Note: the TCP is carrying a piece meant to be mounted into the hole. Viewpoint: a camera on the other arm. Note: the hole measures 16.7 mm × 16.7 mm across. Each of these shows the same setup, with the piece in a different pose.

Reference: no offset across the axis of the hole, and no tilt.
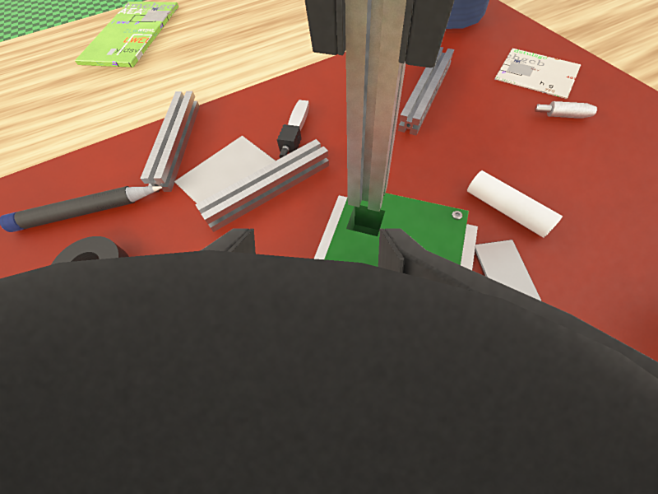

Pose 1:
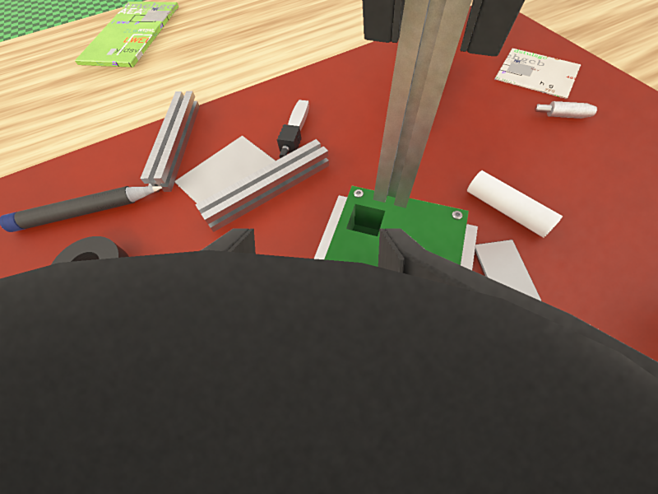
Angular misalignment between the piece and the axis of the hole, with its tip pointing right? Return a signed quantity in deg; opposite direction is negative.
-2

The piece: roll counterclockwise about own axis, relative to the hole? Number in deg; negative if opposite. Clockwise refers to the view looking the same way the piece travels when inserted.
-1
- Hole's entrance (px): (365, 219)
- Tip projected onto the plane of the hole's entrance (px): (388, 220)

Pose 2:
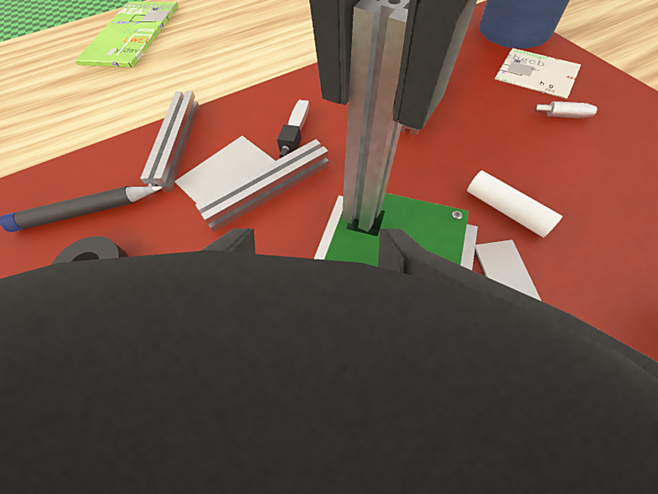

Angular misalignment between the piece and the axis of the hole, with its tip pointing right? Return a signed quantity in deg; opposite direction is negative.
-3

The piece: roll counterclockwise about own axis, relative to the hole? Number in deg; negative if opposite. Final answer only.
-12

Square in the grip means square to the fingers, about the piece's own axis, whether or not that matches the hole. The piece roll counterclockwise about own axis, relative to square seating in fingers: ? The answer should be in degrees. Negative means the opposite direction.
0
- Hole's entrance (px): (365, 219)
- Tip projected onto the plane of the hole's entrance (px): (361, 218)

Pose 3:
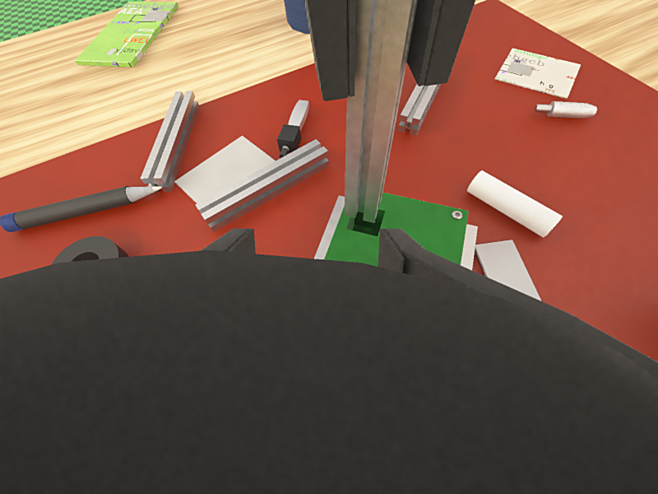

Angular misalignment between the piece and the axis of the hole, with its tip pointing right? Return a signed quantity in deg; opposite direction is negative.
-2

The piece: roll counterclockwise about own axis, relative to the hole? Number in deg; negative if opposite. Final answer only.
0

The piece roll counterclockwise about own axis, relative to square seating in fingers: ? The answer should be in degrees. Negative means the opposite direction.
-27
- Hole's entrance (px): (365, 219)
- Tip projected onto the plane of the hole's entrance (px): (362, 219)

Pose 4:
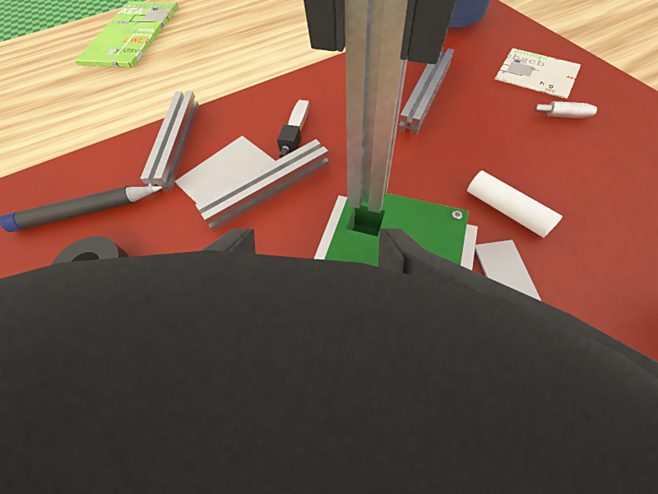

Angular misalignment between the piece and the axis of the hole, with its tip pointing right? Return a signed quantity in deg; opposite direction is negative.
0

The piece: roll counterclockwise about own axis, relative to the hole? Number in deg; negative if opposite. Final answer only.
0

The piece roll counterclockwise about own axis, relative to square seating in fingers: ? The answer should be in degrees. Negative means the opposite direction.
0
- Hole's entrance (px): (365, 219)
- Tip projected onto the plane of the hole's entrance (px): (365, 223)

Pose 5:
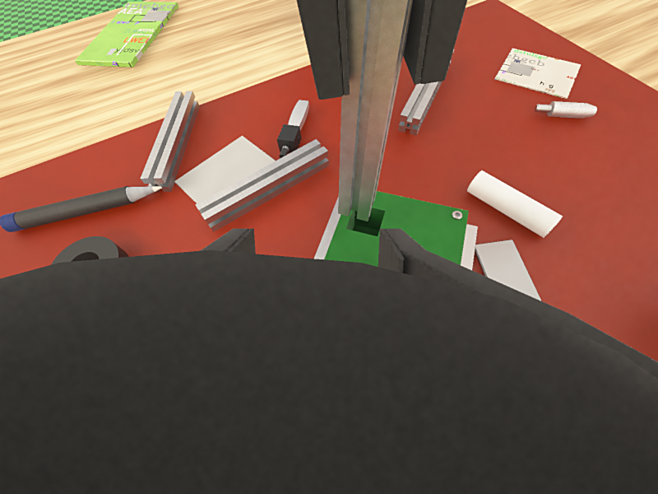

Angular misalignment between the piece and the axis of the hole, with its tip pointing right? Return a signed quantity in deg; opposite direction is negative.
-3

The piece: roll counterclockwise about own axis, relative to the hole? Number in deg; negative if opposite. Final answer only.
0

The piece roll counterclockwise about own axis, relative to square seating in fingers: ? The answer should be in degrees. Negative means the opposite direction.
-24
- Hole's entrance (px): (365, 219)
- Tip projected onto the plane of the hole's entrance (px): (356, 217)

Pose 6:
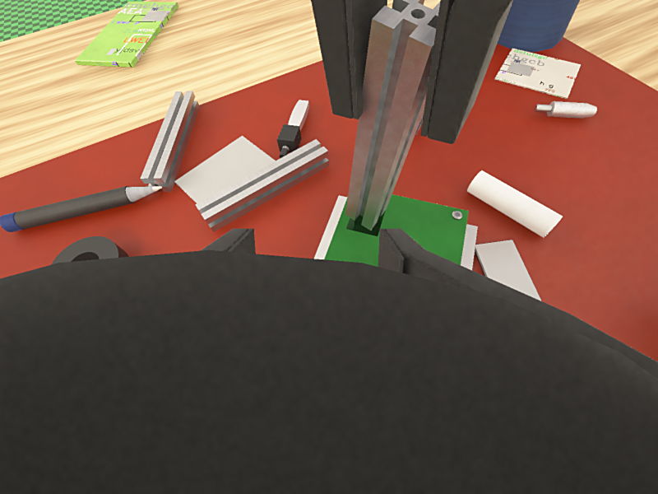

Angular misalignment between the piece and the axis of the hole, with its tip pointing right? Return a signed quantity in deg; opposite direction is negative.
-5

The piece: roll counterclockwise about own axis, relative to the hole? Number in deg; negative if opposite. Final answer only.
-17

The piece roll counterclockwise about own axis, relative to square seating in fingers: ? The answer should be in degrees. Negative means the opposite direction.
-7
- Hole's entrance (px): (365, 219)
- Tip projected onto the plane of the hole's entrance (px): (365, 219)
